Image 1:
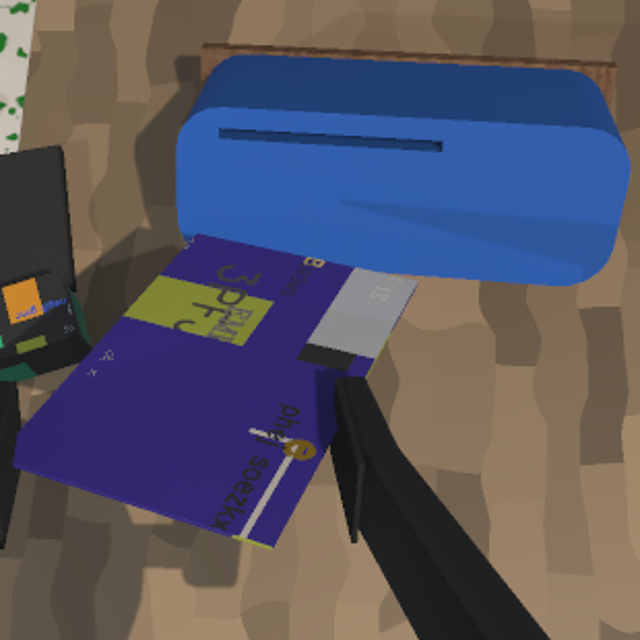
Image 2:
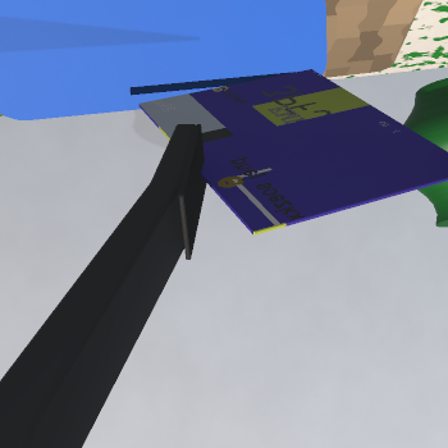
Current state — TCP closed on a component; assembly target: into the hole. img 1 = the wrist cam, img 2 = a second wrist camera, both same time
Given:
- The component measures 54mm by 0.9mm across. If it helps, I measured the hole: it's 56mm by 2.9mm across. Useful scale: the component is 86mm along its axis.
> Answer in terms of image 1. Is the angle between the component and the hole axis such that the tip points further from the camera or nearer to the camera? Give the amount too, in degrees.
nearer, 7°
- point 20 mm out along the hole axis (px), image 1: (322, 170)
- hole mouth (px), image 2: (214, 83)
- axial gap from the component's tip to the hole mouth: 36.7 mm
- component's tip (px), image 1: (303, 257)
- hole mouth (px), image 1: (329, 139)
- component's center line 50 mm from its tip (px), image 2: (300, 143)
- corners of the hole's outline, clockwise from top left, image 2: (129, 87), (295, 71), (296, 79), (130, 95)
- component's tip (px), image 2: (229, 86)
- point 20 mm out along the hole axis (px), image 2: (219, 108)

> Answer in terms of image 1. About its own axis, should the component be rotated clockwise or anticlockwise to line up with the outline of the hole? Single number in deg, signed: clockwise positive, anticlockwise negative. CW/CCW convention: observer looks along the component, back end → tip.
0

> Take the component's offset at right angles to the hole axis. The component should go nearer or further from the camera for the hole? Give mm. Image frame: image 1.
Nearer, 14.7 mm.
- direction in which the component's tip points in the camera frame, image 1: [0.42, -0.56, 0.71]
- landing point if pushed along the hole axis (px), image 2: (218, 42)
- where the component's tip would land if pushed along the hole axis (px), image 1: (316, 192)

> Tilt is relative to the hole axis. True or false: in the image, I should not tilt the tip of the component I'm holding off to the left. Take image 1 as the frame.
False

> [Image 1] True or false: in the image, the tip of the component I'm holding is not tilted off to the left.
True
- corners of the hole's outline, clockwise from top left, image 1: (218, 127), (443, 141), (442, 152), (218, 138)

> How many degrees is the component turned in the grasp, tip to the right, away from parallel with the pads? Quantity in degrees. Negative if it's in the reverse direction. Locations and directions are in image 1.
27

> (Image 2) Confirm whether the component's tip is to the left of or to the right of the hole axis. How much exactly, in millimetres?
right, 4.2 mm

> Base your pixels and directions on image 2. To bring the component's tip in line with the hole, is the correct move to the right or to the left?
left
